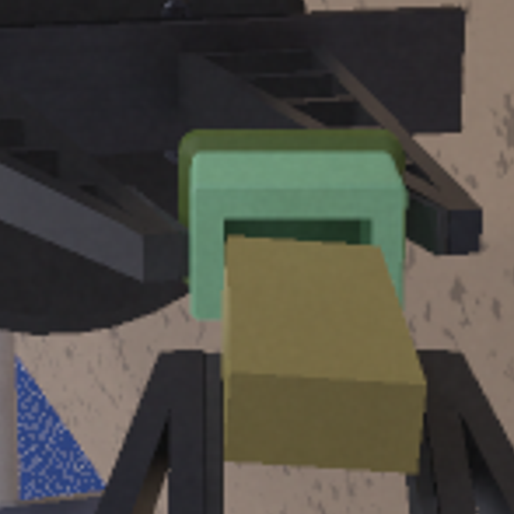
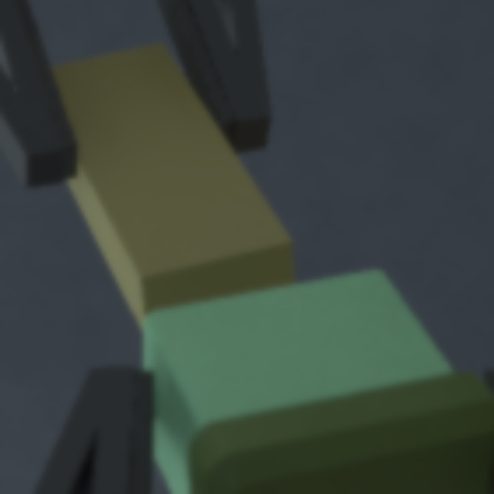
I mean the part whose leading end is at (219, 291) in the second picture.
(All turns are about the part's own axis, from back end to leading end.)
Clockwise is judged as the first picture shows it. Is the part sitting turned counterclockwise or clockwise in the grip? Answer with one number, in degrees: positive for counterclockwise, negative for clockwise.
-4.0
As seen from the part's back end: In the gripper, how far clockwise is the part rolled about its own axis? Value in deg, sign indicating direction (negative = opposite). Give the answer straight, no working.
4.0
